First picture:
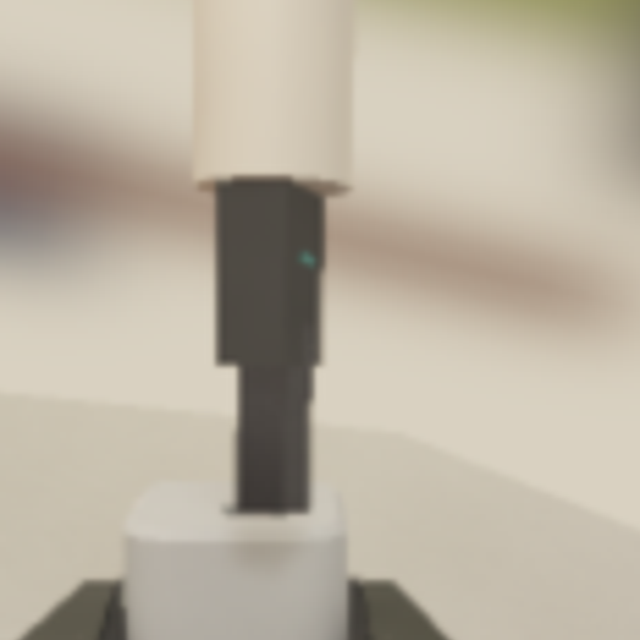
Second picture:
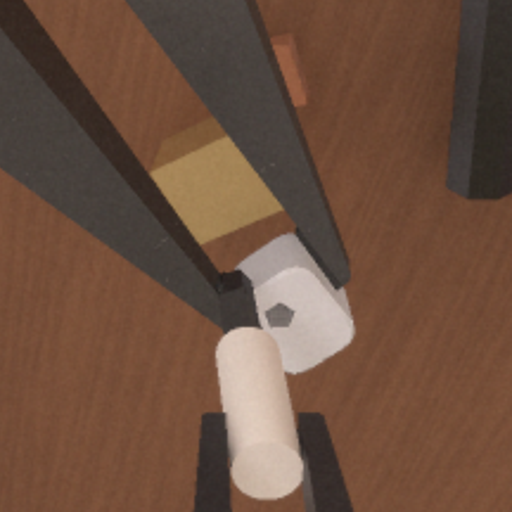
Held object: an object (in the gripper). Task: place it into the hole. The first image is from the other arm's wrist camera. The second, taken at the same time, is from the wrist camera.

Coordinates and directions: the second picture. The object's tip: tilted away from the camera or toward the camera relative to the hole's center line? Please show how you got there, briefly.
If it were straight, the object would be seen about 29° from end-on
It's seen about 35° from end-on
Its tail end leans 35 - 29 = 6° away from the camera, so its tip points toward the camera
Final answer: toward
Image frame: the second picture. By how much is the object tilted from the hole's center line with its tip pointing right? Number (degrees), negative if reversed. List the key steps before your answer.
Tip at (235, 280)
50 mm back along its center line: (264, 453)
If it were straight, that would be at (247, 430)
The difference has a component of 14.4 px right
At about 6.21 px/mm, that's 14.4 / 6.21 = 2.3 mm
Its tail end leans asin(2.3 / 50) = 3° that way, so its tip points left
Final answer: -3
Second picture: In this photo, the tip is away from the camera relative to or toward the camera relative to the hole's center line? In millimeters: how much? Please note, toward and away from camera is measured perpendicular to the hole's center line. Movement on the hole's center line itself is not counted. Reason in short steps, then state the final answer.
The second picture: tip at (235, 280), hole at (279, 316)
The first picture: tip at (269, 512), hole at (253, 510)
Let g be the gap along the axis, d the offset away from the second picture's camera, and s the offset to the right in the second picture
s ≈ -8.0 mm
In the second picture it looks -8.2 mm out along the axis: 0.51 g + 0.86 d + 0.03 s = -8.2
In the first picture it looks -0.1 mm out along the axis: 0.98 g + 0.17 d + 0.11 s = -0.1
Solving: g = 2.7 mm, d = -10.8 mm
Final answer: toward, 10.8 mm
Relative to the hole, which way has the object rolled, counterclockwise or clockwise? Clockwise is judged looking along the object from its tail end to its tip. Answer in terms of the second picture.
clockwise
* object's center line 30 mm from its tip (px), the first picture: (274, 104)
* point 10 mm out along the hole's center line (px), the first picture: (253, 394)
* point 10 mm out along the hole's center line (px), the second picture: (283, 341)
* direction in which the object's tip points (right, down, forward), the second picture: [-0.06, -0.63, 0.77]
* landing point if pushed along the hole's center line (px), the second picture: (235, 274)
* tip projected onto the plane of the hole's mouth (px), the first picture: (269, 546)
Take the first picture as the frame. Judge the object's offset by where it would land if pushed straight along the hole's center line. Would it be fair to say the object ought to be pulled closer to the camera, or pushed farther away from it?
pushed
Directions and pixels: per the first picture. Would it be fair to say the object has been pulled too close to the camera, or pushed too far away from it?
pulled
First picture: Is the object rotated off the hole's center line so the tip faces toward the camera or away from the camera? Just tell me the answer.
toward
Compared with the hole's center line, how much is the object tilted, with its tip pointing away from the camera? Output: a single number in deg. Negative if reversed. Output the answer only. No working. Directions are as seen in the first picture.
-6
